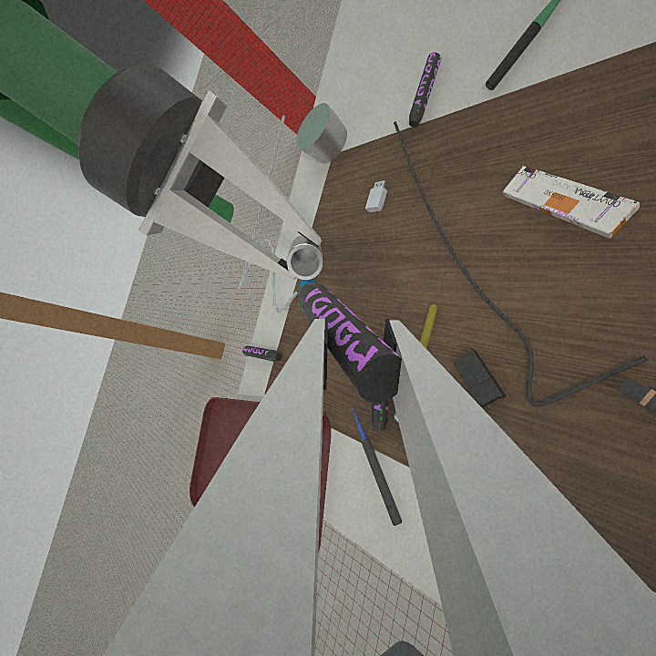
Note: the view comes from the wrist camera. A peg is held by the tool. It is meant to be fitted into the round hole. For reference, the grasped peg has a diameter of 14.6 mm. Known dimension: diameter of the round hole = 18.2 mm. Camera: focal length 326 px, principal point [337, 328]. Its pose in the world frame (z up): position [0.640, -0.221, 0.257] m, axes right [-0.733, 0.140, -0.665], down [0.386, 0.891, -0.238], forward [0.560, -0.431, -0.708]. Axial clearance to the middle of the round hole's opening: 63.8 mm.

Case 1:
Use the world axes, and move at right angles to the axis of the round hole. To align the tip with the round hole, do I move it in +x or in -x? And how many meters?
+x, 0.0020 m

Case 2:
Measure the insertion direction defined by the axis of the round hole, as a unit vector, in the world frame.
[0.41, -0.77, -0.50]

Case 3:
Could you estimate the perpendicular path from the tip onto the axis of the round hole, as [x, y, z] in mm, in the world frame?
[2.0, -0.2, 2.0]

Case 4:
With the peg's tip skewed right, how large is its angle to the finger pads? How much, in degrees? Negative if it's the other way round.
-18.1

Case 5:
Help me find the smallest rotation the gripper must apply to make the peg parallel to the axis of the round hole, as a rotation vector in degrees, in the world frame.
[9, 9, -7]

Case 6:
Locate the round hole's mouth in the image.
[305, 262]

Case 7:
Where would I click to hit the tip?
[309, 293]

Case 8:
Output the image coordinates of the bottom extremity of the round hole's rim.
[305, 276]

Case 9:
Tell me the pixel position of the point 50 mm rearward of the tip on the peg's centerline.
[347, 338]

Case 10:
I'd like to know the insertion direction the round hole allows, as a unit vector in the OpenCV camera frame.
[-0.08, -0.41, 0.91]

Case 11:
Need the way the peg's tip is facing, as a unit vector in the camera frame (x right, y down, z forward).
[-0.33, -0.39, 0.86]

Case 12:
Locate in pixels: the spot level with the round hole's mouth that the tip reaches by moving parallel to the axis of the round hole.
[309, 262]
